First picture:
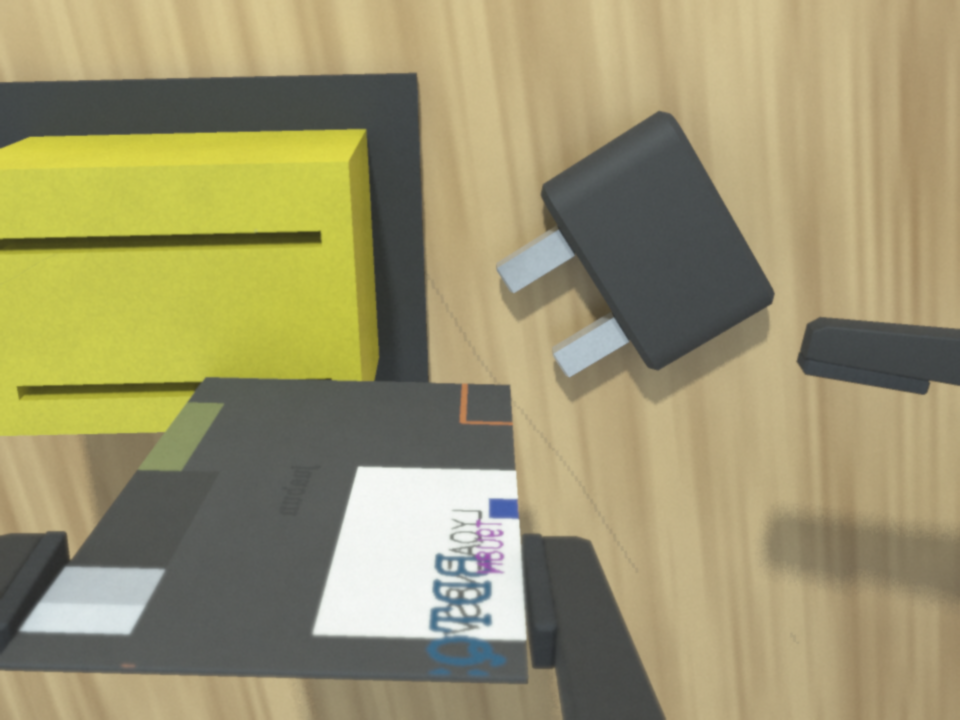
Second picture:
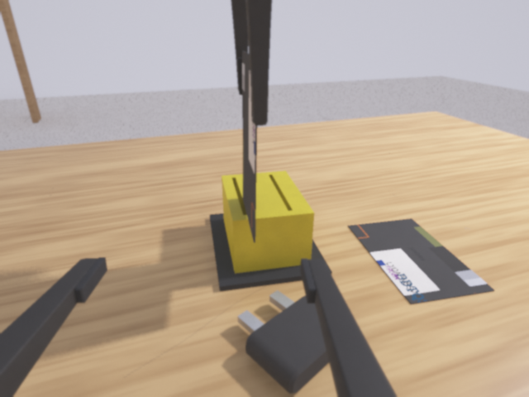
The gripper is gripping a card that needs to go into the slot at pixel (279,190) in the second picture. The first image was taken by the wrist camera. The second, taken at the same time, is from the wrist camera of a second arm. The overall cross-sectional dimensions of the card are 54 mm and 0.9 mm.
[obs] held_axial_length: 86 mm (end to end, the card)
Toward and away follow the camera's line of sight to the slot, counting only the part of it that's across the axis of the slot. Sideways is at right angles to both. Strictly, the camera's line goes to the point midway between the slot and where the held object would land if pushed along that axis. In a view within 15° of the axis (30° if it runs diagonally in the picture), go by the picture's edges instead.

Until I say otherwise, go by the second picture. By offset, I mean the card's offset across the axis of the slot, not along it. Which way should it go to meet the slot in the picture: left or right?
Right
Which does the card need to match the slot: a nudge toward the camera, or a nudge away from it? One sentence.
It needs a nudge away from the camera.
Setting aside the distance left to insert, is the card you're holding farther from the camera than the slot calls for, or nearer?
Nearer
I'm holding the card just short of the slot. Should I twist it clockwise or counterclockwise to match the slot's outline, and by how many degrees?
Counterclockwise, 3 degrees.
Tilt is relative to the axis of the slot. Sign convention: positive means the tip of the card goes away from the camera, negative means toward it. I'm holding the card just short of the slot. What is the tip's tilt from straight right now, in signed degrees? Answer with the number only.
-2
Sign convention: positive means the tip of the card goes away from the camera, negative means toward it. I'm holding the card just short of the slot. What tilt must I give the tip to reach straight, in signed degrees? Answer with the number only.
2
